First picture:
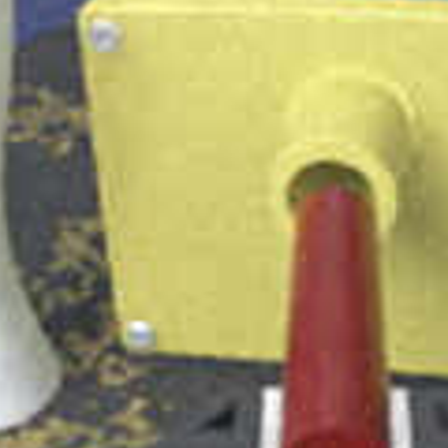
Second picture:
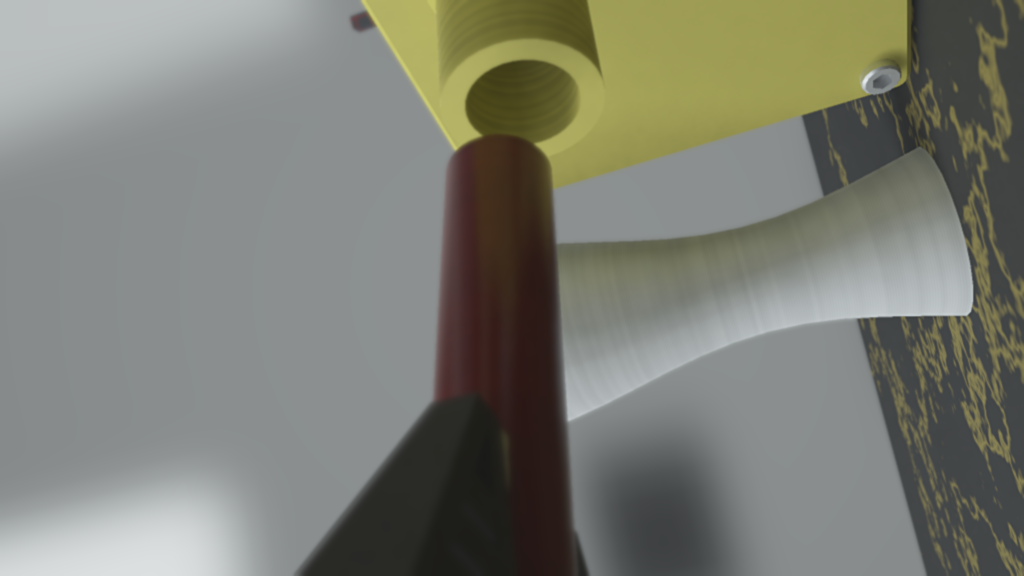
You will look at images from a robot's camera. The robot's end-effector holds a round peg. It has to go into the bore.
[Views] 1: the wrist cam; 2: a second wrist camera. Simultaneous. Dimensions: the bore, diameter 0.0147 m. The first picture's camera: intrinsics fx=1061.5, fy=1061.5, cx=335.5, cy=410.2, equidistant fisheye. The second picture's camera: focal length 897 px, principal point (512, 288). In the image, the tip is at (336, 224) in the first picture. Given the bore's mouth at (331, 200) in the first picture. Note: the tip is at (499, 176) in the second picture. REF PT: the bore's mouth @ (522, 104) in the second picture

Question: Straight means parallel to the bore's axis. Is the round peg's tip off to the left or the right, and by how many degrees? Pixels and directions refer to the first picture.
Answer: The left, 7°
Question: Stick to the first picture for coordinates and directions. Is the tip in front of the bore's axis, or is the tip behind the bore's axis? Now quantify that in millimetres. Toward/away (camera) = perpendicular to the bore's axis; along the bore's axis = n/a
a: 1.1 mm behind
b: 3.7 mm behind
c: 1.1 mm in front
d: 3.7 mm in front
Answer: d
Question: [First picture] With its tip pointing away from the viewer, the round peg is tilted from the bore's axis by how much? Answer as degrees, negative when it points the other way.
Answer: +3
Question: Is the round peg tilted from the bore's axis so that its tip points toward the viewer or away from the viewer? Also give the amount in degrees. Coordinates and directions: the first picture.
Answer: 3 degrees away
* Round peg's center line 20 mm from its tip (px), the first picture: (336, 299)
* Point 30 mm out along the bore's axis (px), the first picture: (300, 307)
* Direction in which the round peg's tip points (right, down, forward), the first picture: [0.00, -0.64, 0.77]
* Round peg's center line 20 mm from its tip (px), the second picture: (499, 306)
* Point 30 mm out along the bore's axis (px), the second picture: (546, 301)
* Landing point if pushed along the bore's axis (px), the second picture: (491, 98)
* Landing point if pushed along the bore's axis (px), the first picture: (347, 183)
